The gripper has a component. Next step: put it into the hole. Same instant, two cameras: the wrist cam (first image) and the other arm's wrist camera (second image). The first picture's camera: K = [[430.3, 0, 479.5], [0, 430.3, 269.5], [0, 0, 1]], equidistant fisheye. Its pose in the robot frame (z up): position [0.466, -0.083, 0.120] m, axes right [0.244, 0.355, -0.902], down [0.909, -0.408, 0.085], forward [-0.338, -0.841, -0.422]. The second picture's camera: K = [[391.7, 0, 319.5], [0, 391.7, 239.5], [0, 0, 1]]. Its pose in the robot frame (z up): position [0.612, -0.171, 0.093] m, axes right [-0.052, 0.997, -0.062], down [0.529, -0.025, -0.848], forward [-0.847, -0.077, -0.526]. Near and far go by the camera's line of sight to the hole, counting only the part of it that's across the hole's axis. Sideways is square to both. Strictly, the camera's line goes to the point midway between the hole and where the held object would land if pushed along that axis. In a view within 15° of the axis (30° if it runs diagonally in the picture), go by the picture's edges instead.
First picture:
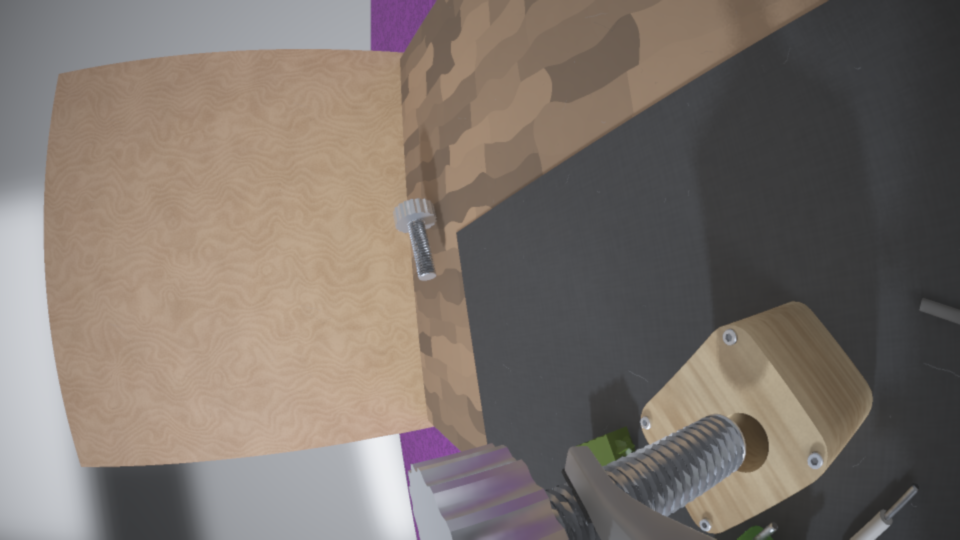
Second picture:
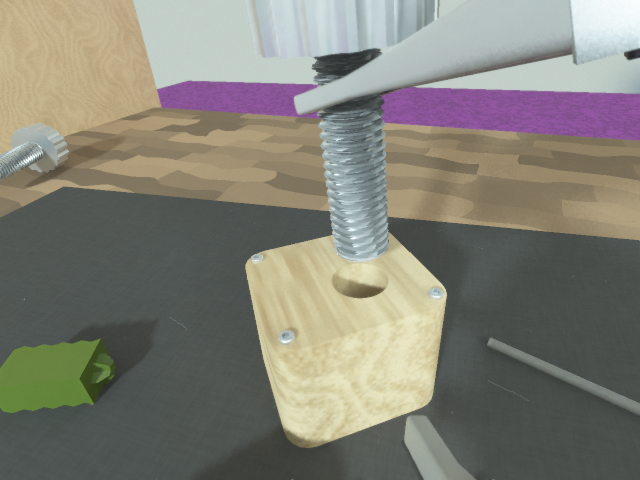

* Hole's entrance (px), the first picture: [741, 443]
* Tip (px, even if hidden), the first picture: [721, 442]
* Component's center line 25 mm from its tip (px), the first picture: [663, 477]
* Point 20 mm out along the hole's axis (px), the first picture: [705, 467]
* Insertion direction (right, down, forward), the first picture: [0.90, -0.09, 0.42]
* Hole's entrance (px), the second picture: [359, 279]
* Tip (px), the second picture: [361, 247]
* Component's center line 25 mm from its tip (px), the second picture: [356, 183]
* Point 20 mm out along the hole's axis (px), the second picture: [359, 232]
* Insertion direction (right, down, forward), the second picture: [0.06, 0.85, 0.53]
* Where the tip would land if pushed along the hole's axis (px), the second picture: [361, 272]
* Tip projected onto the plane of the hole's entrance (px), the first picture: [740, 430]

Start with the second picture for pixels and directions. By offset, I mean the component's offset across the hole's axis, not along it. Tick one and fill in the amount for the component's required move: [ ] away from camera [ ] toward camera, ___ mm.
Toward camera, 4 mm

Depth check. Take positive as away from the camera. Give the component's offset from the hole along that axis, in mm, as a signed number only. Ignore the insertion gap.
+4

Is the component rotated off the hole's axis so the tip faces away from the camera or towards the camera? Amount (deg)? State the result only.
1.2° away

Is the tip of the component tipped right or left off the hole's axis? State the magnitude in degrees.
3.5° right

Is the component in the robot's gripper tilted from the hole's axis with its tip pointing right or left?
Right
